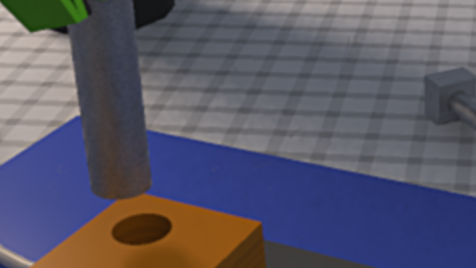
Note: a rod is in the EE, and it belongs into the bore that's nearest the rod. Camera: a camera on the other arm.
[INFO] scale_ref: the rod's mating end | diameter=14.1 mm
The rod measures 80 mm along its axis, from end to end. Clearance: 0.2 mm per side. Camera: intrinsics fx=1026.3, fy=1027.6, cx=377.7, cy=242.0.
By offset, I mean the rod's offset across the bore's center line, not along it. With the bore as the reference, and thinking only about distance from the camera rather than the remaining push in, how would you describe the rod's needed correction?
Closer to the camera
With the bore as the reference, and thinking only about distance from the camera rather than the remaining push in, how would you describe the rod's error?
Further from the camera than the target
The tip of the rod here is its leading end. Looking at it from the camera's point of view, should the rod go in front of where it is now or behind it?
front
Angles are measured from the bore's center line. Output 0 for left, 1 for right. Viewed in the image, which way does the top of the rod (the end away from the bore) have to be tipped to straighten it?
0
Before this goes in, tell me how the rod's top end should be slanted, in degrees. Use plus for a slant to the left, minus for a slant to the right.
+2°
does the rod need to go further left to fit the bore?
no
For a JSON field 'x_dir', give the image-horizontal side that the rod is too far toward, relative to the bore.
left
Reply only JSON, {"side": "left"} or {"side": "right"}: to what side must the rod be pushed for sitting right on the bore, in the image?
{"side": "right"}
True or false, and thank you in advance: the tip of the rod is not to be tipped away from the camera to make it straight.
False
